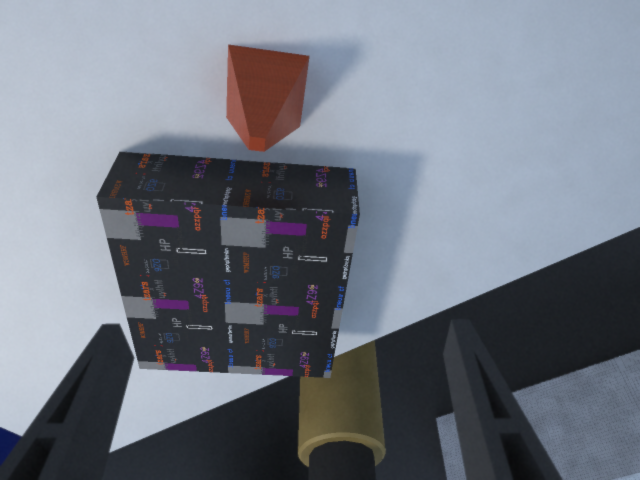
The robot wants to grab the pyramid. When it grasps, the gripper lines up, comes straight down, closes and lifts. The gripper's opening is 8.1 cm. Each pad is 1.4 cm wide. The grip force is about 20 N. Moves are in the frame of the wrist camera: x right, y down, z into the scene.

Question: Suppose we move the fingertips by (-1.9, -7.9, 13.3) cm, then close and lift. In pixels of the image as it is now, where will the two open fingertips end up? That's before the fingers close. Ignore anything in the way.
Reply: (185, 135) and (344, 132)

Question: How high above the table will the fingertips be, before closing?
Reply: 3.4 cm

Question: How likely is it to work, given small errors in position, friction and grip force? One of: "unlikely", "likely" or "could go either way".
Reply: likely

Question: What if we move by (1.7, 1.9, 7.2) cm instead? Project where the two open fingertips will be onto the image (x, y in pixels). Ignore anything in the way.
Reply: (239, 354) and (446, 351)

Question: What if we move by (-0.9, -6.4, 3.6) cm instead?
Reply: (141, 121) and (392, 117)

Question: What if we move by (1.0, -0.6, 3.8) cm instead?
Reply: (202, 300) and (450, 296)

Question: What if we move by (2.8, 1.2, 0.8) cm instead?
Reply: (243, 379) and (546, 376)
